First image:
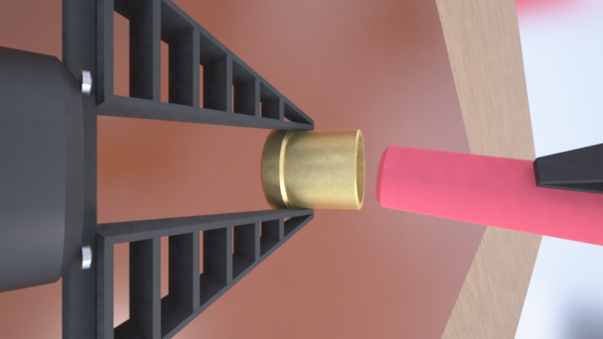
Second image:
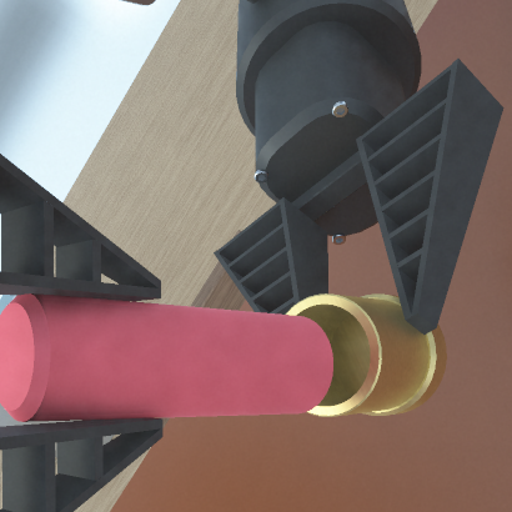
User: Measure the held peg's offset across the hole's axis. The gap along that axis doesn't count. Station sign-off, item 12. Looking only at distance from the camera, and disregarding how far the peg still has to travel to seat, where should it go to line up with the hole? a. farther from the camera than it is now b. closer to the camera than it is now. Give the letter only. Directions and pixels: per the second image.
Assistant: b

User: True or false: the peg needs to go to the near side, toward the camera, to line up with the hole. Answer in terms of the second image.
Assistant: True

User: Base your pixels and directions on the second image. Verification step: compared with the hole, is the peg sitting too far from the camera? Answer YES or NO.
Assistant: YES

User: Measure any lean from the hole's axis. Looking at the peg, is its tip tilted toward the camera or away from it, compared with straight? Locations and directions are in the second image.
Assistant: toward

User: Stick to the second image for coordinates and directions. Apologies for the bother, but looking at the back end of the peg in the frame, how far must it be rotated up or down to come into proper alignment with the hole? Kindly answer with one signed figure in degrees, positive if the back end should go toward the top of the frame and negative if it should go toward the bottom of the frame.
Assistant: -2°

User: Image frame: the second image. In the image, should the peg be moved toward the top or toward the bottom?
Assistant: Top
